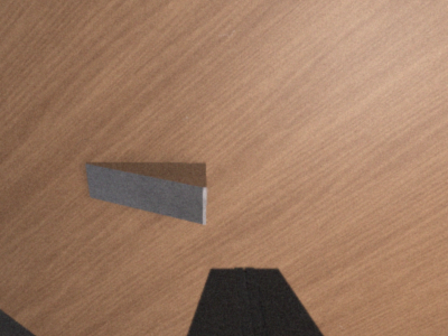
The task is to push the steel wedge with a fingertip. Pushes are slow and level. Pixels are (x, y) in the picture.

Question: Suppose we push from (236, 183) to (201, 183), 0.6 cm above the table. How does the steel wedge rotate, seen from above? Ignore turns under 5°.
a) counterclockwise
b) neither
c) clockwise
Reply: b
